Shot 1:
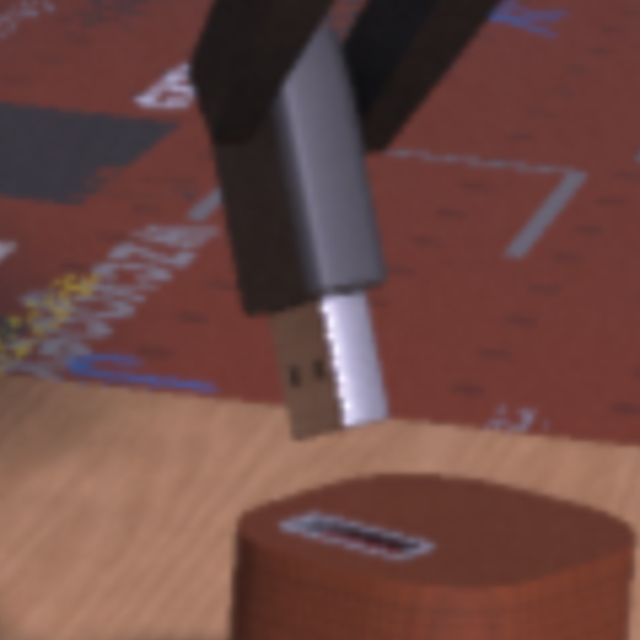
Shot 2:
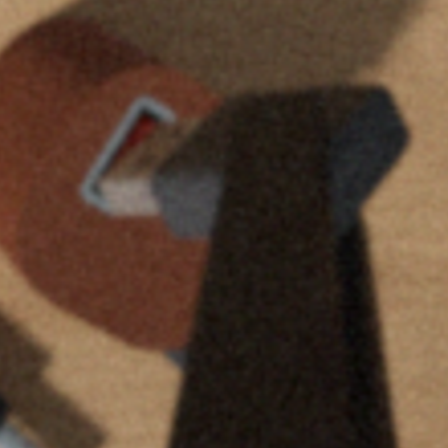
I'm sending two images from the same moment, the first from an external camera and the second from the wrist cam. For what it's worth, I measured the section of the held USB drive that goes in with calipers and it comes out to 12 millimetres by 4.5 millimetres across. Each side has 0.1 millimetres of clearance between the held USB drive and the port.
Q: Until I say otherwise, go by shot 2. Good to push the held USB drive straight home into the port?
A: Not yet. Swing the held USB drive's tail end 17° left and 14° toward the bottom of the picture, pivoting on its tip. Roll it 28° counterclockwise, as seen from its tail end. Move the held USB drive 3.3 mm right and 2.4 mm toward the bottom of the picture. Then push it straight in.
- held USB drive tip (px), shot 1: (340, 430)
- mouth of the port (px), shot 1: (356, 536)
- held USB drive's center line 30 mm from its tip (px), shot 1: (278, 109)
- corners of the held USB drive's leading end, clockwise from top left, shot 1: (291, 441), (346, 427), (390, 419), (334, 433)
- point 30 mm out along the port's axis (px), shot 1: (381, 219)
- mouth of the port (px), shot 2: (129, 155)
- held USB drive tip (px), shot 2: (138, 166)
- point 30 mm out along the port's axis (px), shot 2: (235, 235)
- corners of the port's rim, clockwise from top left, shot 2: (142, 103), (168, 120), (115, 207), (87, 190)
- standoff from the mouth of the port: 10.8 mm
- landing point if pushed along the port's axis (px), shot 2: (105, 140)
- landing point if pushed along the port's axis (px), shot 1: (331, 544)
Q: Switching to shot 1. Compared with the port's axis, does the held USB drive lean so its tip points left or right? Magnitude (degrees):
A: right, 15°
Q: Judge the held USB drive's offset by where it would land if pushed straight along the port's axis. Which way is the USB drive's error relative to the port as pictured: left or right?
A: Left
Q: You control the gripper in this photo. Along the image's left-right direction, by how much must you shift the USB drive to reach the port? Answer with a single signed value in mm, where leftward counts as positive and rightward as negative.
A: -2.2 mm
